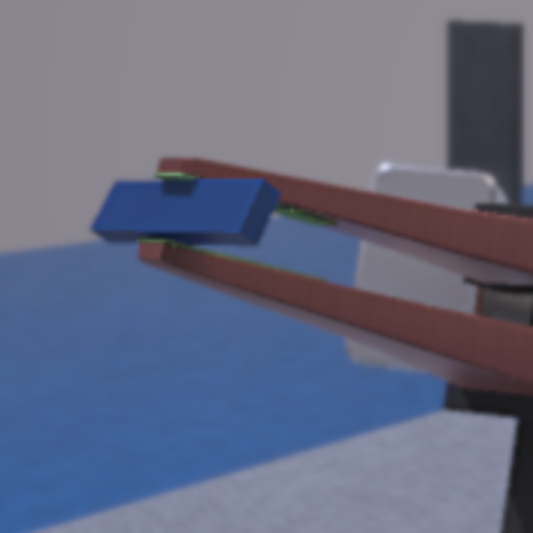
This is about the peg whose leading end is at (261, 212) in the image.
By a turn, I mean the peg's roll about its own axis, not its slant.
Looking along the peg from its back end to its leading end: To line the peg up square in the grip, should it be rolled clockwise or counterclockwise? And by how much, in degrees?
clockwise, 17°
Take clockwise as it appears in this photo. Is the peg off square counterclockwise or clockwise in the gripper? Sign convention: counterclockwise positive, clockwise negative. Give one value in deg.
-17
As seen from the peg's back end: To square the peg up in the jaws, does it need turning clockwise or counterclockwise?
clockwise
